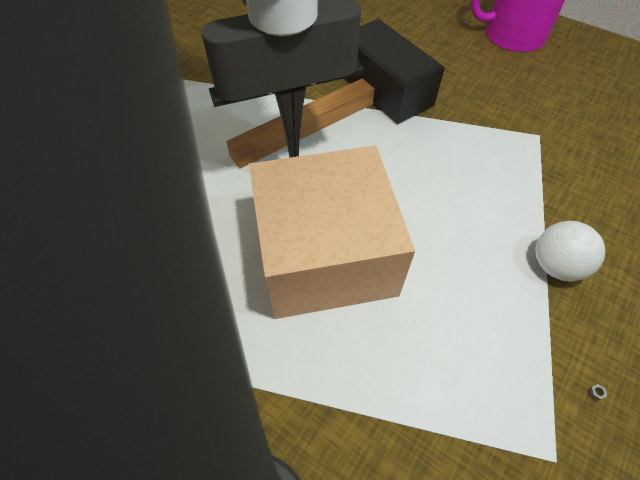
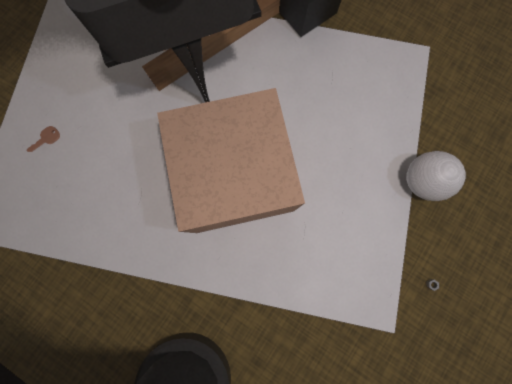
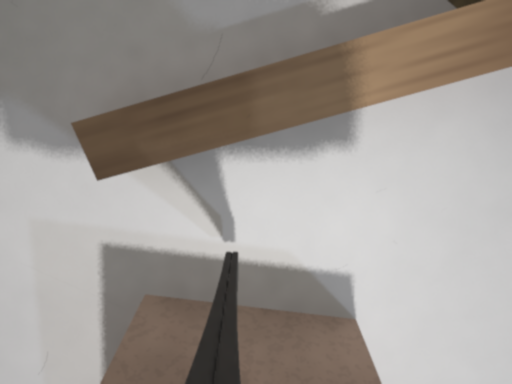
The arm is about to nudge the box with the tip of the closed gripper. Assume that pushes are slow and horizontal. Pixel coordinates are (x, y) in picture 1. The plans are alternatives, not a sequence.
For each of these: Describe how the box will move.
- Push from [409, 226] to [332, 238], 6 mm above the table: It slides, and turns counterclockwise by about 15° (seen from above).
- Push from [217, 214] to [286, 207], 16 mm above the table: It slides, and turns clockwise by about 15° (seen from above).
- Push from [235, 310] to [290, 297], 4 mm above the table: It slides, and turns counterclockwise by about 10° (seen from above).
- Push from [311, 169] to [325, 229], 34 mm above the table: It slides along with almost no turn.
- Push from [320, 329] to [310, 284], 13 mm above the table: It slides, and turns clockwise by about 5° (seen from above).
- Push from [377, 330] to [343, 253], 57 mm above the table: It slides along with almost no turn.
